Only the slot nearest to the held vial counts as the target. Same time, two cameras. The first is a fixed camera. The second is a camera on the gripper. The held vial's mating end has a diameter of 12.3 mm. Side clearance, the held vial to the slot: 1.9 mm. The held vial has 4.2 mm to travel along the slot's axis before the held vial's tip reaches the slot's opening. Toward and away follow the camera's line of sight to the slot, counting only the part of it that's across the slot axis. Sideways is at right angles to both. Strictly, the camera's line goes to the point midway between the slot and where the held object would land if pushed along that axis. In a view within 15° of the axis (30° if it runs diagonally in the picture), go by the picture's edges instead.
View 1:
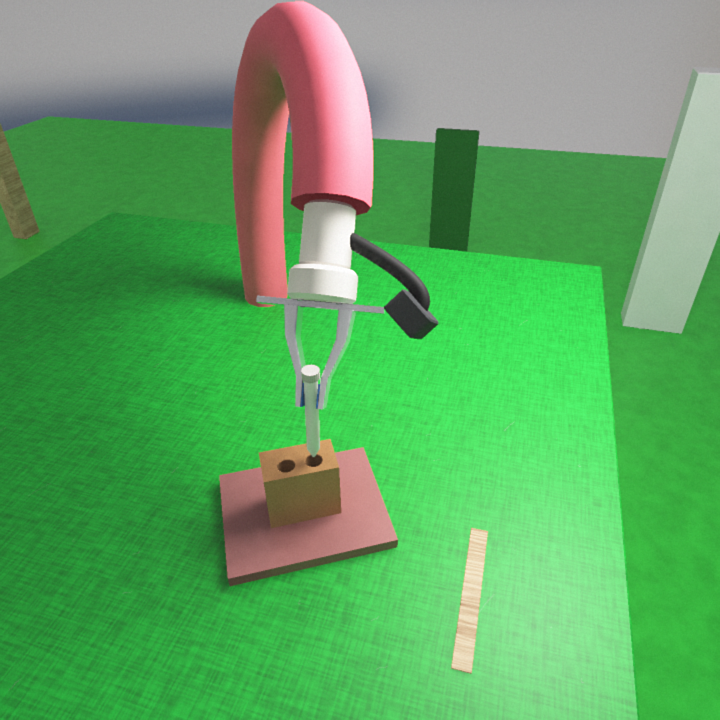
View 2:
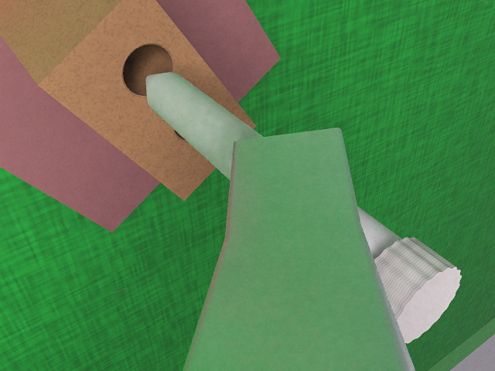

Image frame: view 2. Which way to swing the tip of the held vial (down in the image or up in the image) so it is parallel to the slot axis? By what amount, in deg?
up, 1.0°
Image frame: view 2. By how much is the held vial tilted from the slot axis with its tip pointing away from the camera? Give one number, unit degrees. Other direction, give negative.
1.8
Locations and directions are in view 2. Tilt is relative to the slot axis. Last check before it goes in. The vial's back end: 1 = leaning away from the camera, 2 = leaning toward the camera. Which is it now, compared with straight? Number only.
2
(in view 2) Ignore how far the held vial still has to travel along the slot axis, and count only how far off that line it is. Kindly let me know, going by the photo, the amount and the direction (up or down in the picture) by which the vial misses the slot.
Down, 1.7 mm
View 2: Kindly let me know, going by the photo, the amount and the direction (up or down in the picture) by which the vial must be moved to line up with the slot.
Up, 1.7 mm
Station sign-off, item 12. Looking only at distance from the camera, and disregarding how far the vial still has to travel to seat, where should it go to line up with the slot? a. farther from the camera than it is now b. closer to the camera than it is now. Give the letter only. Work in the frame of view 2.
a
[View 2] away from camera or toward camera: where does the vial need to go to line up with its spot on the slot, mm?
away from camera, 0.7 mm
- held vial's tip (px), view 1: (313, 455)
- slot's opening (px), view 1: (313, 460)
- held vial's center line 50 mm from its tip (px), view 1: (312, 416)
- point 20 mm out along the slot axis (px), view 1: (312, 445)
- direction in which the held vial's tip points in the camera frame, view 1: [-0.02, 0.81, 0.59]
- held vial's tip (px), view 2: (150, 79)
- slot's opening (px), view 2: (149, 71)
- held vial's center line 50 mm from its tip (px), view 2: (244, 156)
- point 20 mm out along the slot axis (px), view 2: (181, 98)
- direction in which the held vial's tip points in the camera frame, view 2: [-0.56, -0.49, 0.67]
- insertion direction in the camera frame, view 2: [-0.56, -0.51, 0.65]
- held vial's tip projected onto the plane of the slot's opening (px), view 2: (144, 74)
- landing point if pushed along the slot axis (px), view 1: (313, 458)
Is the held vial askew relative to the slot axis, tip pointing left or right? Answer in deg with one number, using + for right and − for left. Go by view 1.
-2.0
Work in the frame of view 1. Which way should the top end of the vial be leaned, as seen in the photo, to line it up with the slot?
Left
